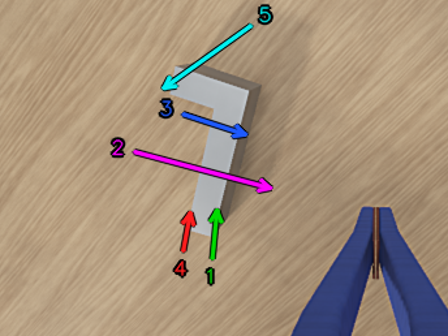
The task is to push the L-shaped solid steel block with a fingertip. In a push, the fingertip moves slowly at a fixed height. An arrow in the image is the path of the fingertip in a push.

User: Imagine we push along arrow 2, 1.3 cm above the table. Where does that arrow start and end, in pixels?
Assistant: From (135, 152) to (270, 188)

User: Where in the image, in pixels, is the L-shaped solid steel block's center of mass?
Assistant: (220, 143)

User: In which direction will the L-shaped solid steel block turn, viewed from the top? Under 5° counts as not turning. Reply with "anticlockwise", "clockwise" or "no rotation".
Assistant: anticlockwise
